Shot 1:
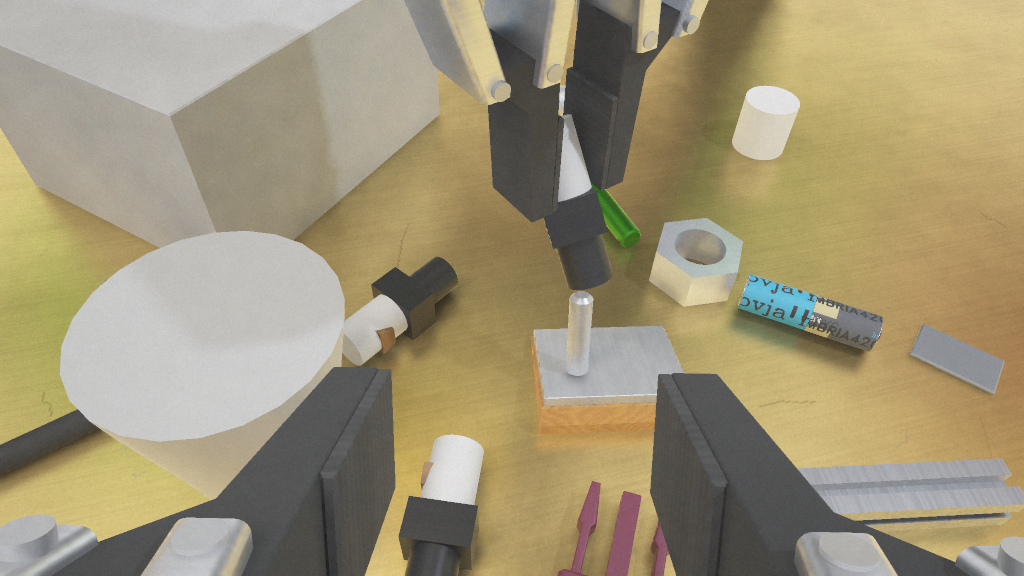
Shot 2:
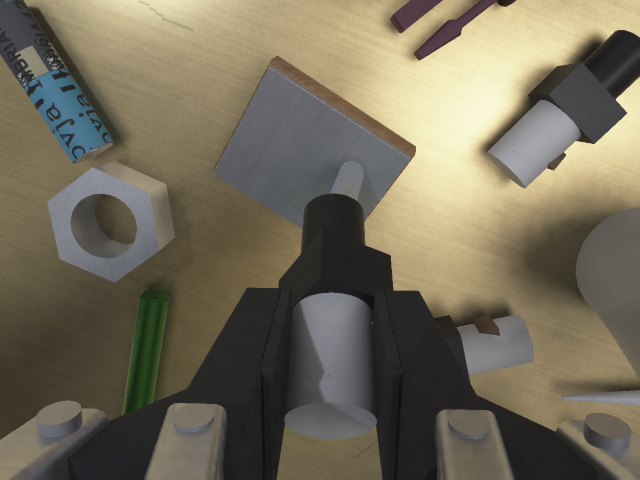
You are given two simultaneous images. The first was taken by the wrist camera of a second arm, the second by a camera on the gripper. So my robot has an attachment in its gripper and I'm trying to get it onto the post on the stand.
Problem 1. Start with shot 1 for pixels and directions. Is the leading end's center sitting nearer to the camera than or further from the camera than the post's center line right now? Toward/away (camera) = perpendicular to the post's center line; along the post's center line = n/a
Nearer

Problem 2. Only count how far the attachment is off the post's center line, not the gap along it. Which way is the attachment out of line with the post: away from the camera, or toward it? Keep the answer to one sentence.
It is out of line toward the camera.

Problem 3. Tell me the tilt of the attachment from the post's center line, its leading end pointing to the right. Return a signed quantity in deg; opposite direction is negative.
19

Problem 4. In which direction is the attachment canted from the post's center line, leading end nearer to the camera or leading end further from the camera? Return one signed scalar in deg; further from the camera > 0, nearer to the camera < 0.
-10

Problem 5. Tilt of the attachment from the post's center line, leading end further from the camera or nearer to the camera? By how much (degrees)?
10° nearer
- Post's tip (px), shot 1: (581, 294)
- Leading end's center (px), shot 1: (590, 280)
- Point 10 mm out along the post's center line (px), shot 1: (583, 267)
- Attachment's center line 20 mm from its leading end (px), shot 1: (573, 221)
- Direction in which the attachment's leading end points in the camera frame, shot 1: [0.30, 0.91, 0.30]
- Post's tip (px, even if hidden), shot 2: (337, 215)
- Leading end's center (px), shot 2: (333, 214)
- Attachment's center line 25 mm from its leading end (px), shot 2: (332, 300)
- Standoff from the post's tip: 0.0070 m
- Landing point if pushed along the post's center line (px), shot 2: (338, 202)
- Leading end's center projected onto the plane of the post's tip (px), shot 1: (589, 299)
